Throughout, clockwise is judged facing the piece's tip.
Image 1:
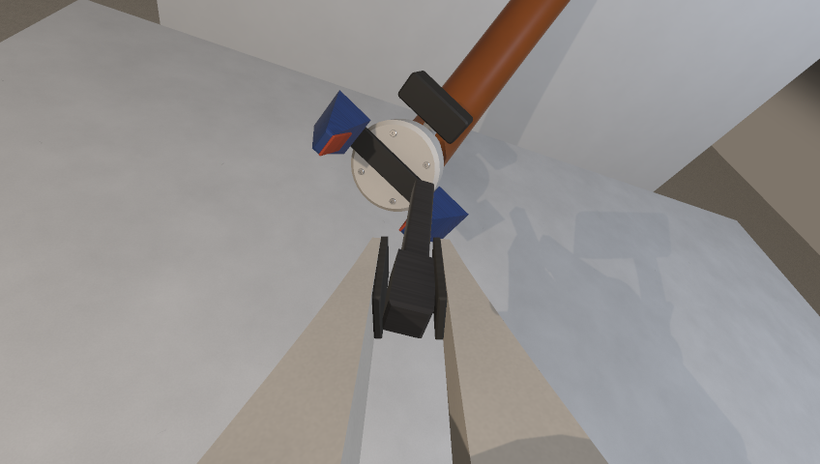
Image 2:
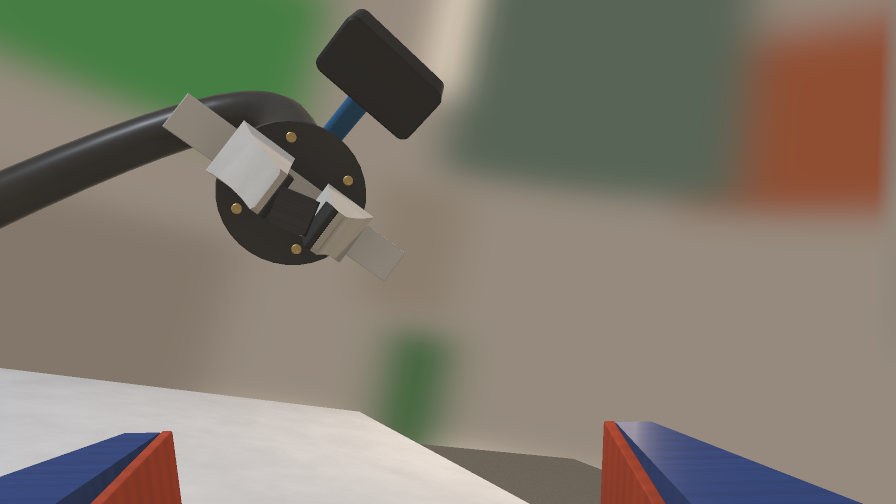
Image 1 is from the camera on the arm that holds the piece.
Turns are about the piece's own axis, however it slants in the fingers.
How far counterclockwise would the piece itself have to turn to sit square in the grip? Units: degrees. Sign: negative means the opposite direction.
-14
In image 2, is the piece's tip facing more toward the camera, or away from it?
toward
